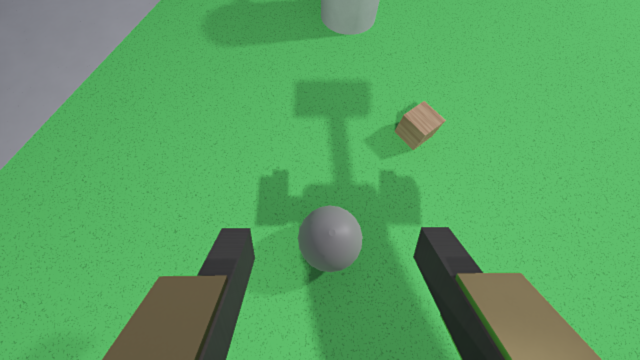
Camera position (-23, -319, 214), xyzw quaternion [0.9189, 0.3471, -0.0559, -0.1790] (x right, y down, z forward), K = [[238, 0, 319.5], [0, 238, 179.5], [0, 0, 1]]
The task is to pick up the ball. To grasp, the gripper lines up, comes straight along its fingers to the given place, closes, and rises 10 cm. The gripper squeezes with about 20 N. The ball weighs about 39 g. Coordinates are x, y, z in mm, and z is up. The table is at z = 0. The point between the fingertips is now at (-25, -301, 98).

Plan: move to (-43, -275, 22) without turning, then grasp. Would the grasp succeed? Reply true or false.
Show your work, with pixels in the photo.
Open fingertips: (283, 214) and (378, 213)
Their height above the table: 22 mm
Way in: clear.
The fingers overlap it by 42 mm from their tips.
Width at the pads: 50 mm
Once gripped, the pads press on it about 5° from head-on.
Weight: about 39 g
Center of mass: (329, 237)
The pads can hold that.
Answer: true

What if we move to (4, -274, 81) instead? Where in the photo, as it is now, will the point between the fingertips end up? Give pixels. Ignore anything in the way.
(405, 243)

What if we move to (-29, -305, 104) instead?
(322, 239)
